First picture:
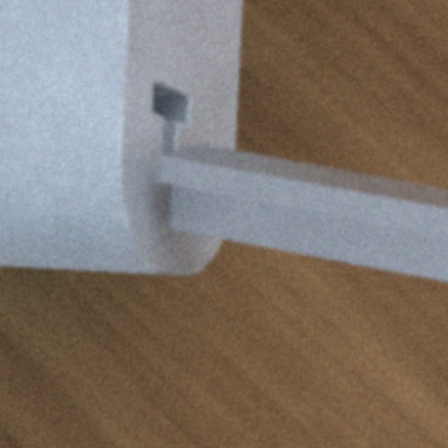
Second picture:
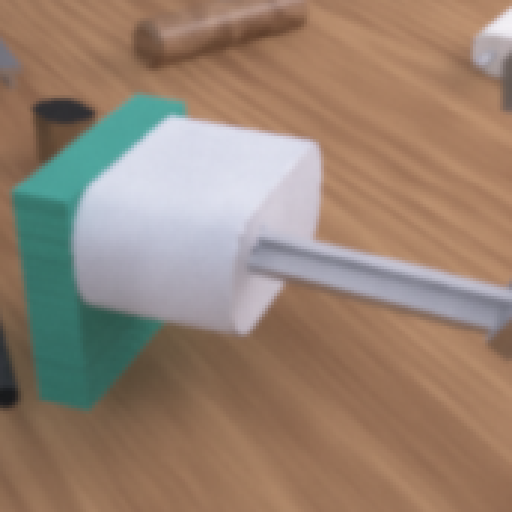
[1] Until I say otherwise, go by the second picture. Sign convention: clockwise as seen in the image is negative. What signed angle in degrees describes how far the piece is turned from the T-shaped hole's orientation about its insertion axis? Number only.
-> 17

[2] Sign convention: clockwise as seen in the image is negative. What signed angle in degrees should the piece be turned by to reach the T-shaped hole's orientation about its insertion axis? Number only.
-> -17

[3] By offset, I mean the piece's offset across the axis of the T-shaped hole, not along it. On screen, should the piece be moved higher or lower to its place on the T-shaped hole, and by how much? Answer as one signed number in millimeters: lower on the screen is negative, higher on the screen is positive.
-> +1.4 mm

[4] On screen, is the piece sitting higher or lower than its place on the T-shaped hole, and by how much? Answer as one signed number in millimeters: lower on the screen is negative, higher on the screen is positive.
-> -1.4 mm

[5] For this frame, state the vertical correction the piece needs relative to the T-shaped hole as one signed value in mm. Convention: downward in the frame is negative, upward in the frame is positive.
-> +1.4 mm

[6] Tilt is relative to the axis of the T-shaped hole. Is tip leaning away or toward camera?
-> away

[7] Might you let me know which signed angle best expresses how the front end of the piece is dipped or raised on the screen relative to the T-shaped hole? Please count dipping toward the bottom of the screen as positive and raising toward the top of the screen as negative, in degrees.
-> -3°

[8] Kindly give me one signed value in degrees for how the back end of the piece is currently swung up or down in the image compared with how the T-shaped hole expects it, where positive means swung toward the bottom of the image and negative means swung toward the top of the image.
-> +3°

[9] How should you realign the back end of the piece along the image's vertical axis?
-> Tilt it up

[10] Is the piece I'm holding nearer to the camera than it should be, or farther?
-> It's nearer than it should be.
